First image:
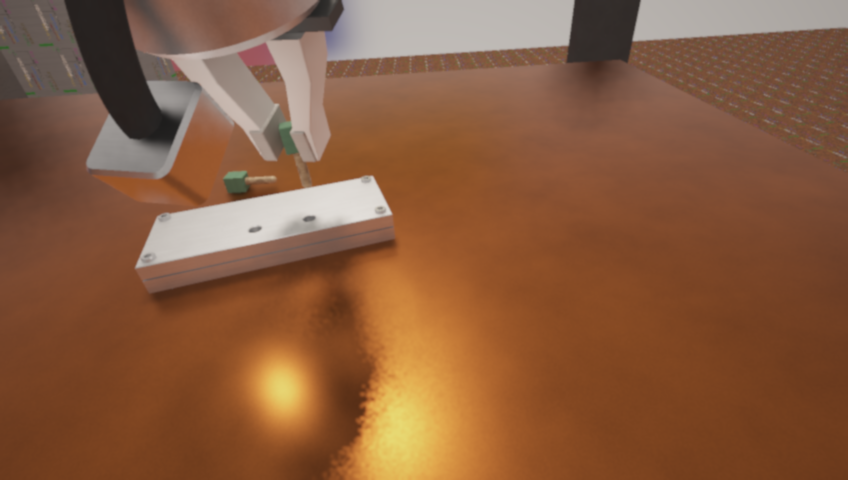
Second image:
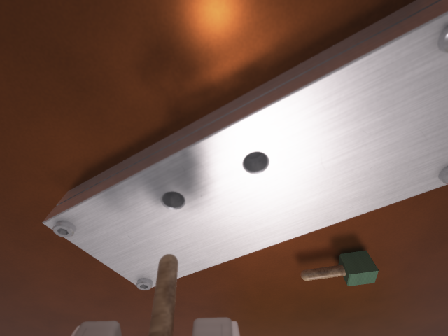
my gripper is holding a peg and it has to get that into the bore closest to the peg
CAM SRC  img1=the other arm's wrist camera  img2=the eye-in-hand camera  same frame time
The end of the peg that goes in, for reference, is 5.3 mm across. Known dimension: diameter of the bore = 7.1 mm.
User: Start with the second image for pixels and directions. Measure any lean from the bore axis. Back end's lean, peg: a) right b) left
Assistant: a
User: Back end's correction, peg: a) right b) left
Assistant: b
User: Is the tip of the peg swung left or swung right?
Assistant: It's swung left.
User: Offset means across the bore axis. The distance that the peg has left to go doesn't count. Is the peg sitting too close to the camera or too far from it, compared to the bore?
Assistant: Too far
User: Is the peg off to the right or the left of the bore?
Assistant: It's off to the right.
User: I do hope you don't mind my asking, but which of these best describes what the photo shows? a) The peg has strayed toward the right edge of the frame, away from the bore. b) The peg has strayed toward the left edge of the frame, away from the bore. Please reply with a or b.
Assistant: a
